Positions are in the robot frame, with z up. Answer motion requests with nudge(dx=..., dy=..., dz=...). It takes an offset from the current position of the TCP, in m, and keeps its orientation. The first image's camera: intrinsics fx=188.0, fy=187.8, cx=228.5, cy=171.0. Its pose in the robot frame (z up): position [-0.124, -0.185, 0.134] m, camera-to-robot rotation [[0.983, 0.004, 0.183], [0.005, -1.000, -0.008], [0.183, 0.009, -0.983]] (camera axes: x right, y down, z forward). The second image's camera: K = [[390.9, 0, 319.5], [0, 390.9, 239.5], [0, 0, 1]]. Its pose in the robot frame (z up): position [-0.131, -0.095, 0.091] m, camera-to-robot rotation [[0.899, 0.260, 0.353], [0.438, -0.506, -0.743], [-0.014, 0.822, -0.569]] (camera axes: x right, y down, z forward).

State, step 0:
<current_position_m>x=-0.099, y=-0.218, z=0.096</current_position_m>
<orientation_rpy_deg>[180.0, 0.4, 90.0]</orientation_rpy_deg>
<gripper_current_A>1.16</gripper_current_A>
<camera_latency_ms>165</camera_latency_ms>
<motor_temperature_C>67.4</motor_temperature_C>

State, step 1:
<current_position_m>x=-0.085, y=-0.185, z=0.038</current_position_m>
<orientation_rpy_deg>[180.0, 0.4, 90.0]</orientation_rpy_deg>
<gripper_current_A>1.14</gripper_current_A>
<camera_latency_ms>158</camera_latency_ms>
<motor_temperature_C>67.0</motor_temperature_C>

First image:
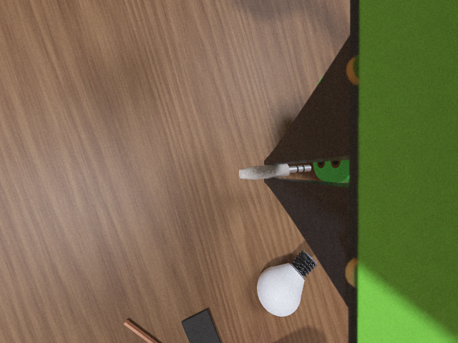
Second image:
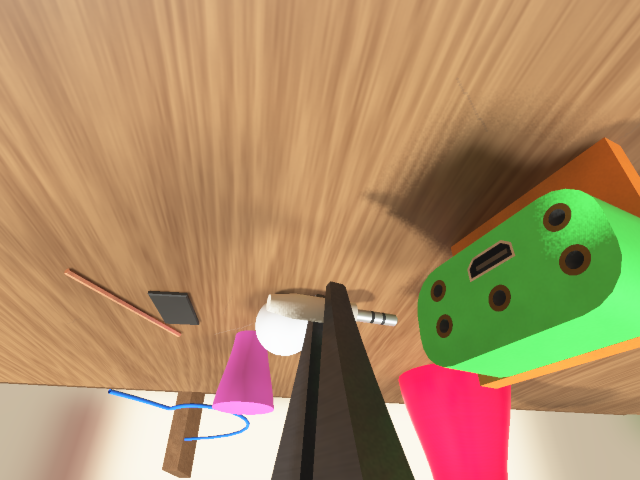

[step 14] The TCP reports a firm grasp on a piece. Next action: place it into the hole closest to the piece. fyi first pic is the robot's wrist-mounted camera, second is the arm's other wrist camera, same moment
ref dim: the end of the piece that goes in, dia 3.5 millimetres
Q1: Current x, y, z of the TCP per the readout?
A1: x=-0.085, y=-0.185, z=0.038
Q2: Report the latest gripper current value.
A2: 1.14 A
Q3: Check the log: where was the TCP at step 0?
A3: x=-0.099, y=-0.218, z=0.096
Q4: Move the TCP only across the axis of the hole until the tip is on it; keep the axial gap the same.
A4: nudge(dx=0.000, dy=0.004, dz=0.000)
